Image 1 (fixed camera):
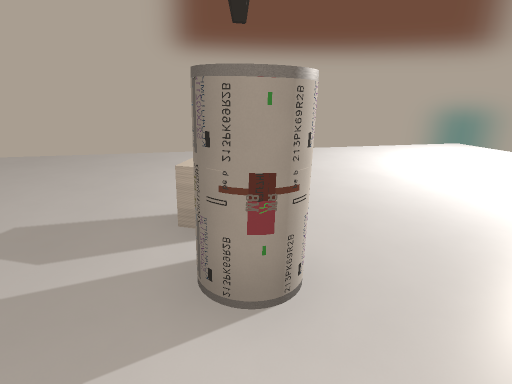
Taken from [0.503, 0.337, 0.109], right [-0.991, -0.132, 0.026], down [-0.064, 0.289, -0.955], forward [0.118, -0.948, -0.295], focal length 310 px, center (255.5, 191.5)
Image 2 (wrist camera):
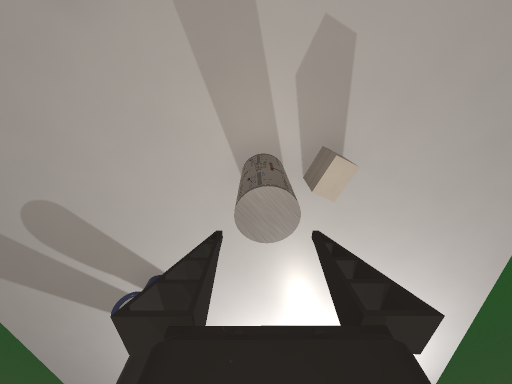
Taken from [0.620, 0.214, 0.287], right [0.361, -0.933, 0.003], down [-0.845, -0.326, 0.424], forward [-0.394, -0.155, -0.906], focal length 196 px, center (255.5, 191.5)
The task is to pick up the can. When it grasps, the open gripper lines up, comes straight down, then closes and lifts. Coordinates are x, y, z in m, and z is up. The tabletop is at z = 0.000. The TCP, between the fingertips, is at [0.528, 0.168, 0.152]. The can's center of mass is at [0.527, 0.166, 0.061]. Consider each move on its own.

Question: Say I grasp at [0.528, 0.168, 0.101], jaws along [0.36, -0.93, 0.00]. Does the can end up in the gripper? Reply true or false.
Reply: true

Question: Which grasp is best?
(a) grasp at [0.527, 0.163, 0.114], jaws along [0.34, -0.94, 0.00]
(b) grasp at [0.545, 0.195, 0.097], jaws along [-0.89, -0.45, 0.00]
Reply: (a)

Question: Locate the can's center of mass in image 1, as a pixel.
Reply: [252, 183]
